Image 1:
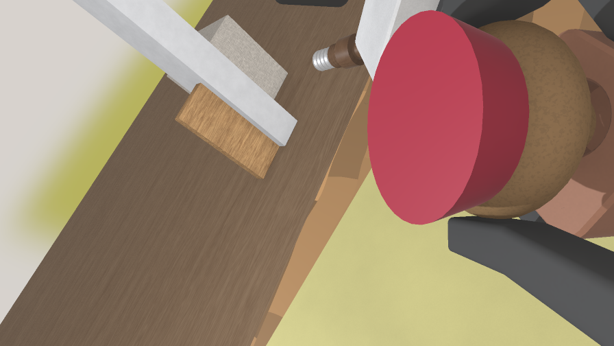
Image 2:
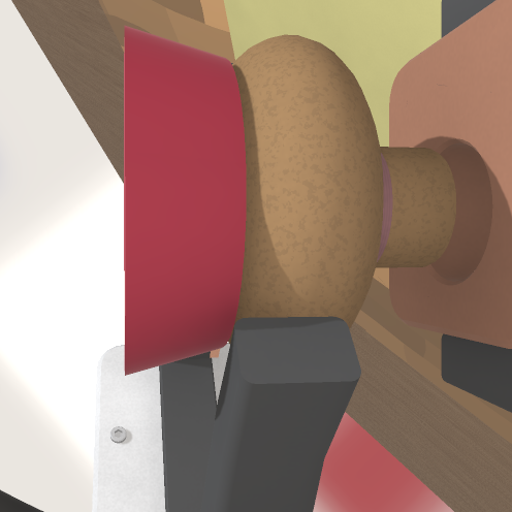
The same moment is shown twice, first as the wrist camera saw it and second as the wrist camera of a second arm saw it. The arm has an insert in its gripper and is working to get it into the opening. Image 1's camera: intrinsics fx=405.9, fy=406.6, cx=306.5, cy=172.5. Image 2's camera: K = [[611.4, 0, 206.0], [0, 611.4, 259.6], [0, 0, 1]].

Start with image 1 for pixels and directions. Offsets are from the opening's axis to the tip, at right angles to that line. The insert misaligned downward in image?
Yes
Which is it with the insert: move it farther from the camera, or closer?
Move it farther from the camera, 1.0 mm.
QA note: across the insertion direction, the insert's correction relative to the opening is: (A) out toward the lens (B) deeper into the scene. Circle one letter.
B
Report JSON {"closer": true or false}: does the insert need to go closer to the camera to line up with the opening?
{"closer": false}
